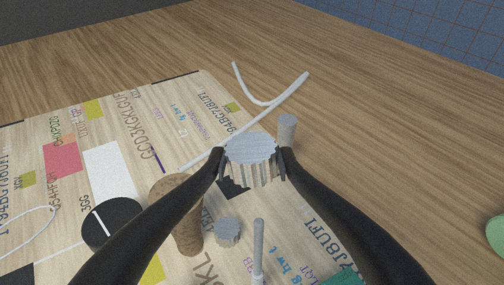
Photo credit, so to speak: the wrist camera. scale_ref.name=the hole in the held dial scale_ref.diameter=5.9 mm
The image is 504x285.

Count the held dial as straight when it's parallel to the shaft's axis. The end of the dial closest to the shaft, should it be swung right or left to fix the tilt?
It should be swung left.
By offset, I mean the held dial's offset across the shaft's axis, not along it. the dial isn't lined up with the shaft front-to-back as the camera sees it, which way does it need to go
forward, toward the camera
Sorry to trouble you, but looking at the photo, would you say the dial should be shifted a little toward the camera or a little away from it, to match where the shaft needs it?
toward
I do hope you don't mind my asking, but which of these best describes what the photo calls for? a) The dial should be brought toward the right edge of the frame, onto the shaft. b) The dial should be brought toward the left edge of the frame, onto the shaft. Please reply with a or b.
a
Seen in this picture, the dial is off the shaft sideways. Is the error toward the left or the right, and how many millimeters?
Toward the left, 3 mm
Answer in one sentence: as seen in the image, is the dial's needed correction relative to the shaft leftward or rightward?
Its needed correction is rightward.
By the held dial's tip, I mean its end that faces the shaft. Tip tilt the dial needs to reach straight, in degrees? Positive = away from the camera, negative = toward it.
+4°
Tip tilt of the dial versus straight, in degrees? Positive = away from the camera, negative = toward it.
-4°
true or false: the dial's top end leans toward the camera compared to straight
false
